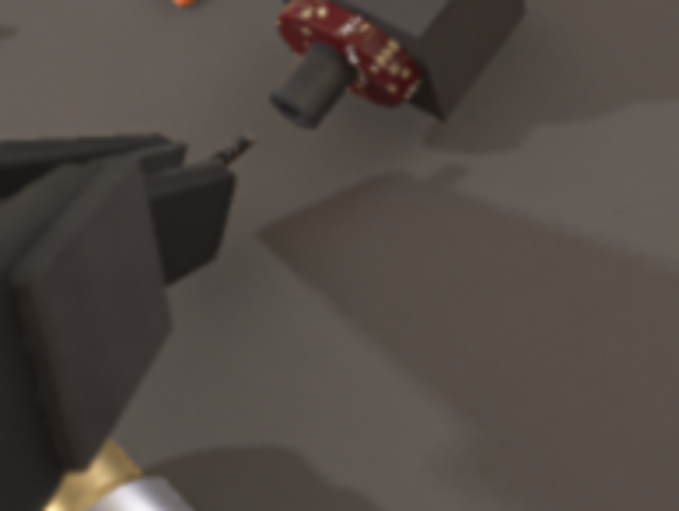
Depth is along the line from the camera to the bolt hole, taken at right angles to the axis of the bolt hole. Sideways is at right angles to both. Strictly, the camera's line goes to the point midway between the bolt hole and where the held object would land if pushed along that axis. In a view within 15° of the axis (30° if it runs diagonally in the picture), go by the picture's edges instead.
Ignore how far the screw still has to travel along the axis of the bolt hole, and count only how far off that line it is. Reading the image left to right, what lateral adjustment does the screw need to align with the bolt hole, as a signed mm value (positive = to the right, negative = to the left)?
+2.7 mm

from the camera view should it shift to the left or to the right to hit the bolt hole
to the right

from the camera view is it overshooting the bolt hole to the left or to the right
to the left

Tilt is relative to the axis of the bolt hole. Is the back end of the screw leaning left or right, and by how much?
Left, 11°

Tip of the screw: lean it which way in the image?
Left

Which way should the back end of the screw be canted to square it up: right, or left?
It should be canted right.
